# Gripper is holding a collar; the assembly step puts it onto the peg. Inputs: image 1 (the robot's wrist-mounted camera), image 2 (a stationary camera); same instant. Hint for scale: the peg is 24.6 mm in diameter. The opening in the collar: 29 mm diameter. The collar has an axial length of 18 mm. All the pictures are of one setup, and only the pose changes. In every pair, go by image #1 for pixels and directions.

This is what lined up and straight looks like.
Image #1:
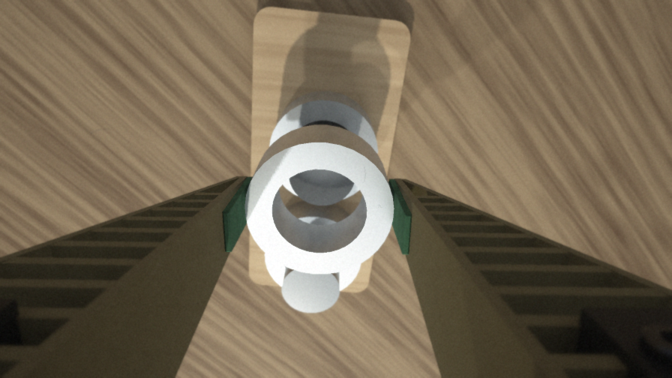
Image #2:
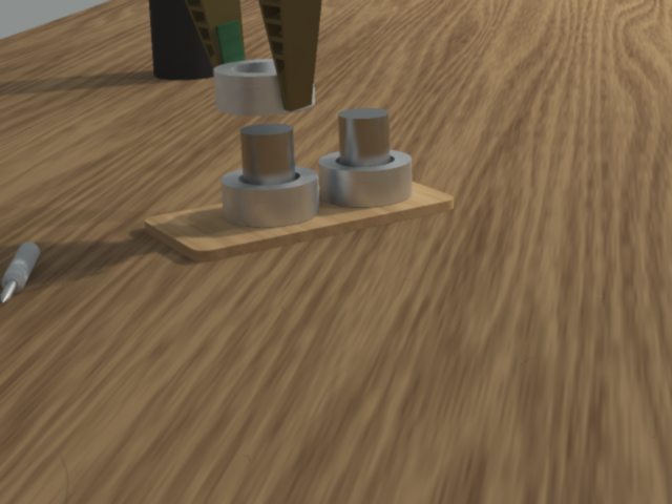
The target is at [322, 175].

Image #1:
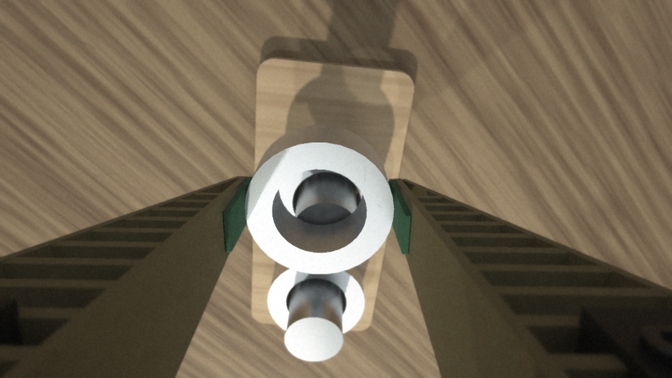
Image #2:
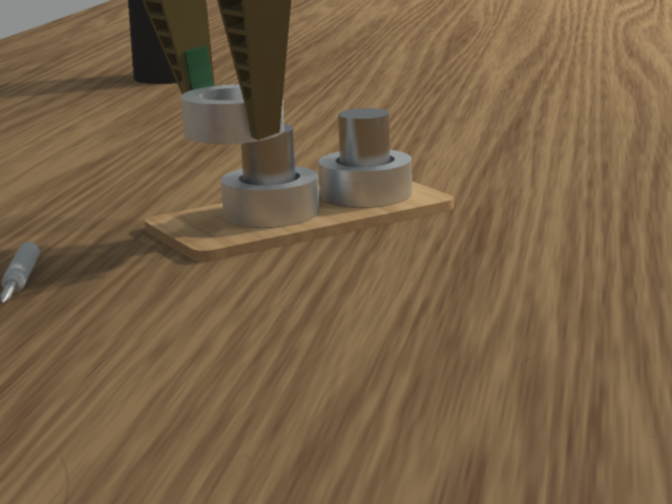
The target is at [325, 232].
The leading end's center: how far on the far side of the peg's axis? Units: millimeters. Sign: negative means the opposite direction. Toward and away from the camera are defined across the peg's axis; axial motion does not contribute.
-18
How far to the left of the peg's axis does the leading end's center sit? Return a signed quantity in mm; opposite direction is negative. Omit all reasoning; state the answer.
2
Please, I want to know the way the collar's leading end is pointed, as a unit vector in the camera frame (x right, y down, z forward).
[0.01, -0.43, 0.90]

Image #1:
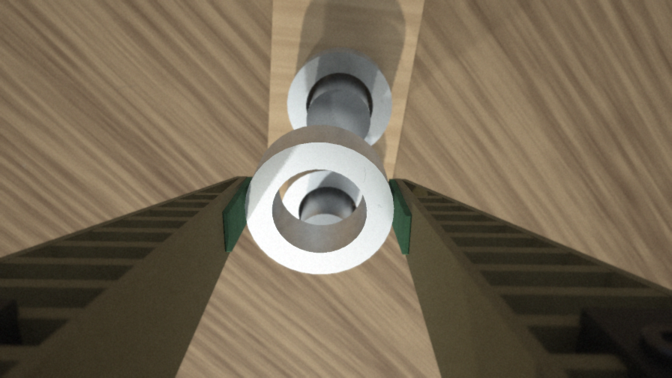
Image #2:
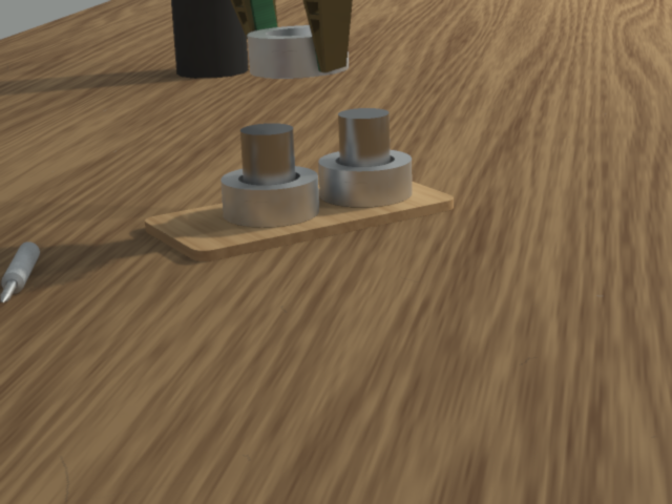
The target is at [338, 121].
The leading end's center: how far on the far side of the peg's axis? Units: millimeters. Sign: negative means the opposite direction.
17
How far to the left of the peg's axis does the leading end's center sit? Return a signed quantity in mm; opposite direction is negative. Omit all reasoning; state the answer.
3
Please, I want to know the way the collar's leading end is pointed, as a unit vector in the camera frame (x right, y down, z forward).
[0.01, -0.43, 0.90]
